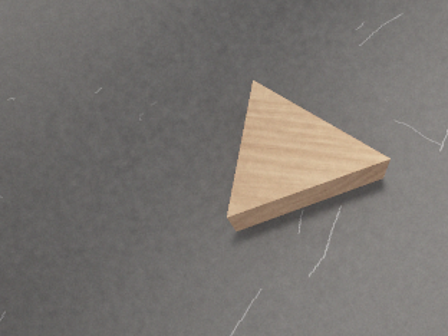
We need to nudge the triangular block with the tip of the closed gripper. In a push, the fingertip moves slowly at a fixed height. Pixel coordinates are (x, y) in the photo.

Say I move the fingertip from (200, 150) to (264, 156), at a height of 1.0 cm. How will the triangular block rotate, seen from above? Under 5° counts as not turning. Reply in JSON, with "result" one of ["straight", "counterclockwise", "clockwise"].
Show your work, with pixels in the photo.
In the photo, it goes mostly right.
The center of mass is at (291, 159).
The push's line passes through the center of mass.
Pushing right, through the center of mass, slides it with almost no turn.
Answer: {"result": "straight"}
